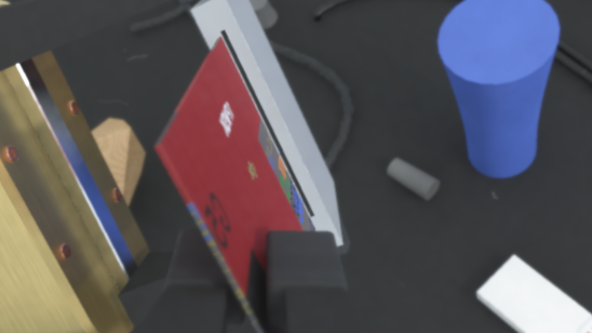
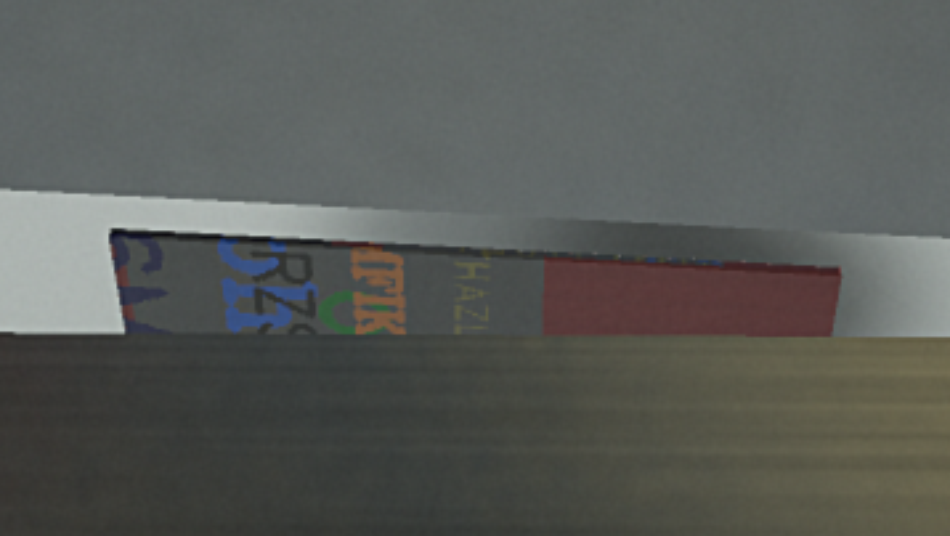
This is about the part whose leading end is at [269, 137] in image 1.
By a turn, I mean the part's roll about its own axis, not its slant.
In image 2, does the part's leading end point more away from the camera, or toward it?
toward
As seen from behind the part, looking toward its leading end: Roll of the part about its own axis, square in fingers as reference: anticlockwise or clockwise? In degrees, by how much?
anticlockwise, 26.6 degrees
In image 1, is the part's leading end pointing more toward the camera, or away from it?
away
